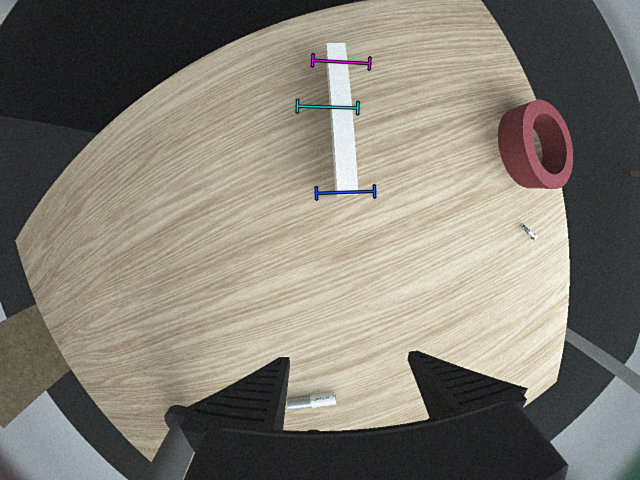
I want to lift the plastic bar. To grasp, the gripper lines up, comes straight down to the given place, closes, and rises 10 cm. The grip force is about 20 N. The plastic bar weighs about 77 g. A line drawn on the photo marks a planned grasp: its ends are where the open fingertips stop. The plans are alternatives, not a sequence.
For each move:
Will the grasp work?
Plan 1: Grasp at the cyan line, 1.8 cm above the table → Yes
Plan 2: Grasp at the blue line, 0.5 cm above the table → Yes
